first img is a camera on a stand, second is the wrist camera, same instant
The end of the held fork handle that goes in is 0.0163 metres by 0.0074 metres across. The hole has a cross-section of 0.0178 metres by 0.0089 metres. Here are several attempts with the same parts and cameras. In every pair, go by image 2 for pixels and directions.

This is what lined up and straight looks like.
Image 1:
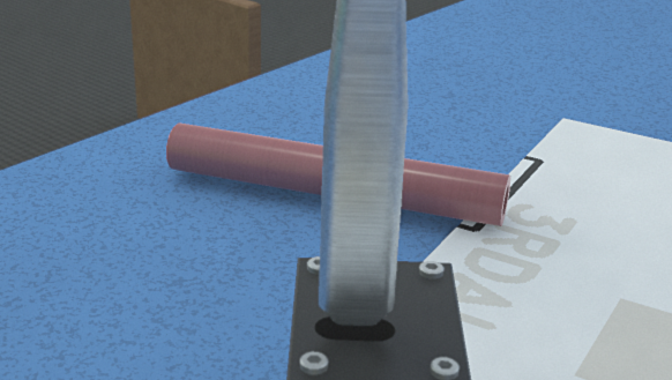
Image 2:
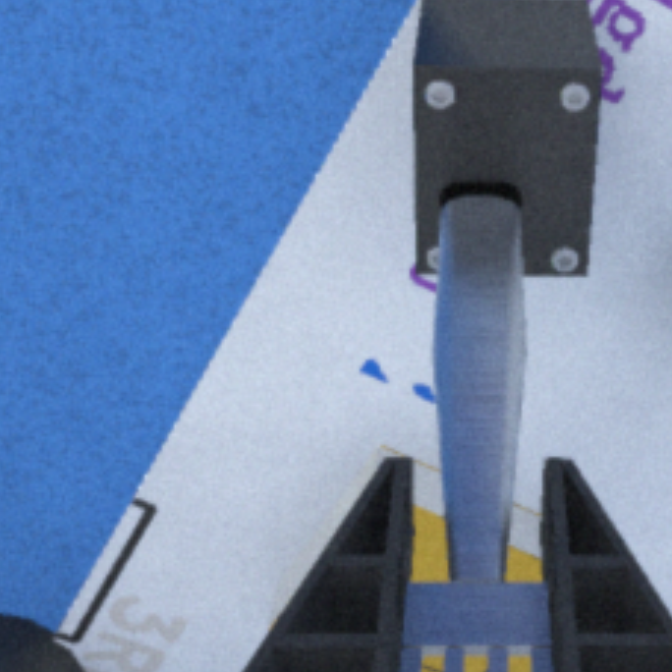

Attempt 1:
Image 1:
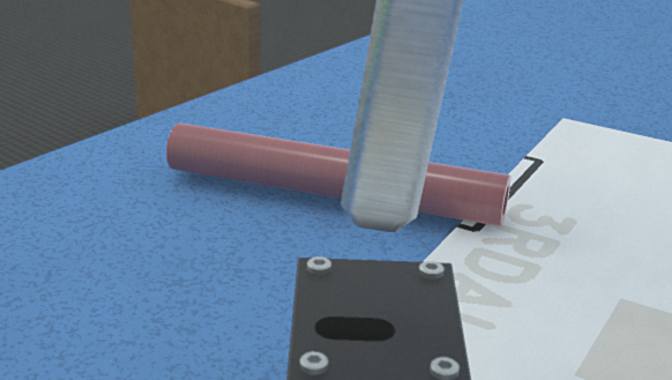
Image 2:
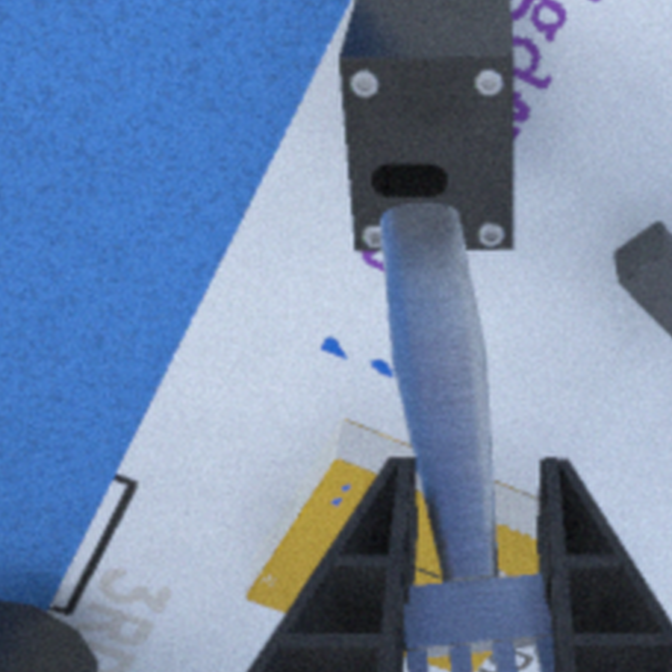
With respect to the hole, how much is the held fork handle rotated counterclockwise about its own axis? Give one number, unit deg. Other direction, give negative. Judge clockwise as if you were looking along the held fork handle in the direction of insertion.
-2
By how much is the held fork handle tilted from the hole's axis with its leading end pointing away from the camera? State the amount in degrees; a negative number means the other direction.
2
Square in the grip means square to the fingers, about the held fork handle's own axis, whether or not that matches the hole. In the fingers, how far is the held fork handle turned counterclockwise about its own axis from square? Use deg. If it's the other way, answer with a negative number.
0
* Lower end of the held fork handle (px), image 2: (418, 212)
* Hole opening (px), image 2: (409, 180)
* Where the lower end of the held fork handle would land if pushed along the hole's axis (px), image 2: (424, 160)
